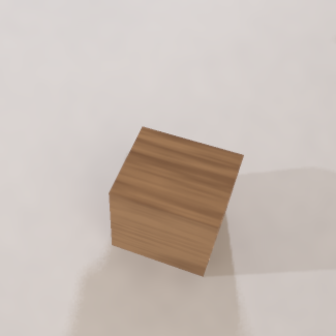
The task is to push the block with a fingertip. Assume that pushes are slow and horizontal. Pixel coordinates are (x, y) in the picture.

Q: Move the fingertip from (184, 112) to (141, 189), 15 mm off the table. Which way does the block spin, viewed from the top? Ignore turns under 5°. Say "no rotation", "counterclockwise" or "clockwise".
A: counterclockwise
